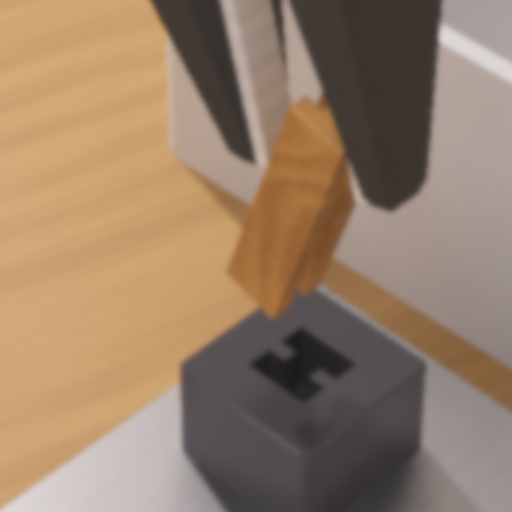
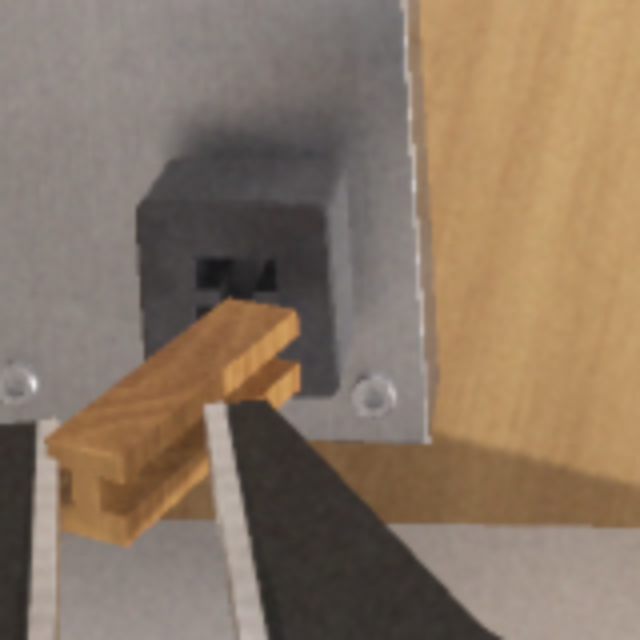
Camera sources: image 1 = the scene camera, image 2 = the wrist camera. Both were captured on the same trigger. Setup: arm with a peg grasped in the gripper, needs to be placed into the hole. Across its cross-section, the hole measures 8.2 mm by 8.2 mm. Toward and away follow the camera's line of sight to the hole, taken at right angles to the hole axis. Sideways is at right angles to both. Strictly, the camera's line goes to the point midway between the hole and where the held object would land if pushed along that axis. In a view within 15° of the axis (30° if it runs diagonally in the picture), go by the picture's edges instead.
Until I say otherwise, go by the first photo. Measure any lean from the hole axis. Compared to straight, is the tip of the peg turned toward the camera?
No

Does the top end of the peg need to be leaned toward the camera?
No

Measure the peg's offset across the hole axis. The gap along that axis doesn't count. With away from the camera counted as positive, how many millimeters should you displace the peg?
-3 mm

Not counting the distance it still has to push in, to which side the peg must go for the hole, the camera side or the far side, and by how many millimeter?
To the camera side, 3 mm.

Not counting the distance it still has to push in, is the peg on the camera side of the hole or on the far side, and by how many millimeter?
On the far side, 3 mm.

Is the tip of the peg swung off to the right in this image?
No.

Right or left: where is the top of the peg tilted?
right

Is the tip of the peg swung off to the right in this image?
No.

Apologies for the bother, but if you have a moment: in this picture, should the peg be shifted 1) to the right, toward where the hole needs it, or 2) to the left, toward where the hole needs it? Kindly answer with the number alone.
1

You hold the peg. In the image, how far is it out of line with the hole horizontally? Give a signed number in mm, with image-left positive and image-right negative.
+3 mm

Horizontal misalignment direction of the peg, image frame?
left
